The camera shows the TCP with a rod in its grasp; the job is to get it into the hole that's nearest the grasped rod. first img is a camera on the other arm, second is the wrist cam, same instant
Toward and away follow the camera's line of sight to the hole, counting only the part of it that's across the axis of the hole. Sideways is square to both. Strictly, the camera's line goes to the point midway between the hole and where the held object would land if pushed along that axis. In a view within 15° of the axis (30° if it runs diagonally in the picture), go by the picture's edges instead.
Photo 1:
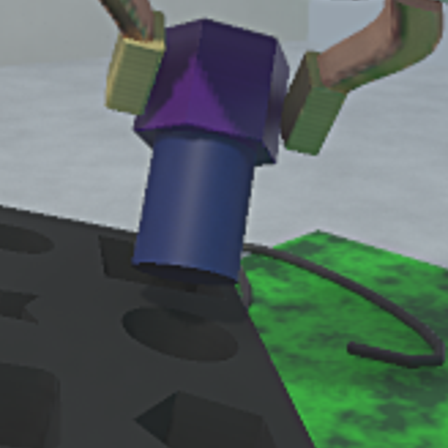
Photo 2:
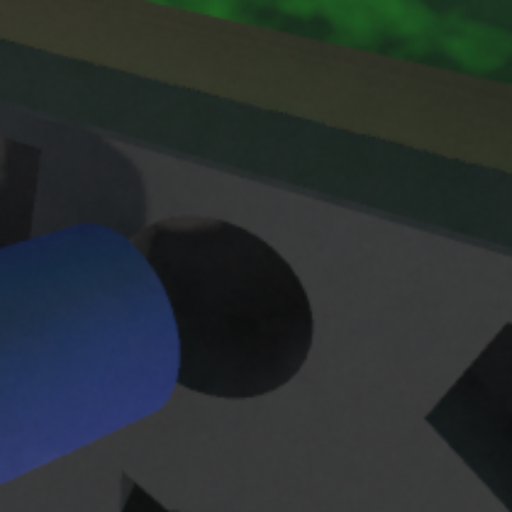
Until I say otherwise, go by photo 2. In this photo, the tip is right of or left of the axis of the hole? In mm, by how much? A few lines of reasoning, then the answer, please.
Tip at (108, 318), hole at (208, 308)
Gap along the axis ≈ 11.3 mm
Pushed straight in, it lands at (131, 281)
Its miss has a component of 80.1 px left
Scale that way ≈ 6.74 px/mm
Offset = 80.1 / 6.74 = 11.9 mm
So: 11.9 mm left
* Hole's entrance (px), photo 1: (180, 333)
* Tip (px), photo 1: (184, 274)
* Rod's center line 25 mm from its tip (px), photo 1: (199, 184)
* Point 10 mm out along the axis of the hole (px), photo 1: (190, 297)
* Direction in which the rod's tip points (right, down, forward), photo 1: [-0.15, 0.96, -0.25]
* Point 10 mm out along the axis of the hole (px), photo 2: (191, 343)
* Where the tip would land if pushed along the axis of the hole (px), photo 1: (174, 313)

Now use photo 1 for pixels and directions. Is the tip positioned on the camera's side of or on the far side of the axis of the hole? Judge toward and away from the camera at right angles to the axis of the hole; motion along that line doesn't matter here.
Far side

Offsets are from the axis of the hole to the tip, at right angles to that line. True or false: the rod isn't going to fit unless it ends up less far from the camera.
True

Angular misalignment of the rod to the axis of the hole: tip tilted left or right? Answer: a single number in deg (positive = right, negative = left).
6
